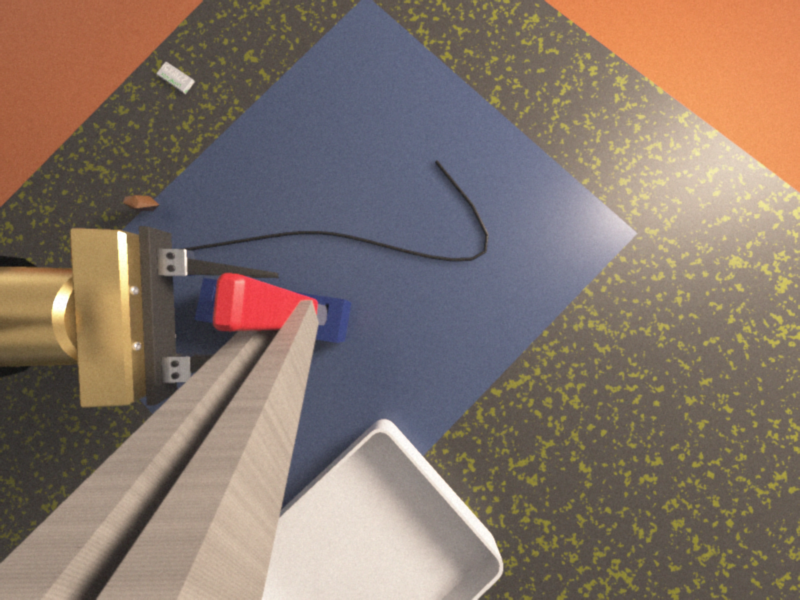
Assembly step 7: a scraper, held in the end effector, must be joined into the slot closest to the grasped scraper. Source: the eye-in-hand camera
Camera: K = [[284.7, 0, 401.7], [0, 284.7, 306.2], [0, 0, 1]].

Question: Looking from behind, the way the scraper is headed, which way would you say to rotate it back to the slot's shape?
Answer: Clockwise.
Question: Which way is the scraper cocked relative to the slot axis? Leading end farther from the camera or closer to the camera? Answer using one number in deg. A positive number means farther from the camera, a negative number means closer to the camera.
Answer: 3
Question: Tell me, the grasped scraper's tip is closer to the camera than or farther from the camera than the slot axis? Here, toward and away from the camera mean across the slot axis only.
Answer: Closer
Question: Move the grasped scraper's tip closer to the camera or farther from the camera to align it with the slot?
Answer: Farther
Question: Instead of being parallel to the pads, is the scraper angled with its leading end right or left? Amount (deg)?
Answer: Left, 3 deg
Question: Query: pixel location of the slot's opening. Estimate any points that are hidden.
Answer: x=325, y=313
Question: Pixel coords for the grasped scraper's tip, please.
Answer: x=326, y=315
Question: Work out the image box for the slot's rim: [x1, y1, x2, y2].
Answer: [322, 303, 328, 323]
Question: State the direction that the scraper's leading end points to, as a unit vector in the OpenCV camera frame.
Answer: [-0.02, 0.07, 1.00]
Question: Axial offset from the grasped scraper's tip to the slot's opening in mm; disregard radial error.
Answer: Unclear at this size: about 0 to 12 mm. A closer look would settle it.
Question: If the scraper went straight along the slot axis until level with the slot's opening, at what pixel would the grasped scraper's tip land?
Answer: x=329, y=316
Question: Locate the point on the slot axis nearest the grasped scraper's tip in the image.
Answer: x=322, y=312
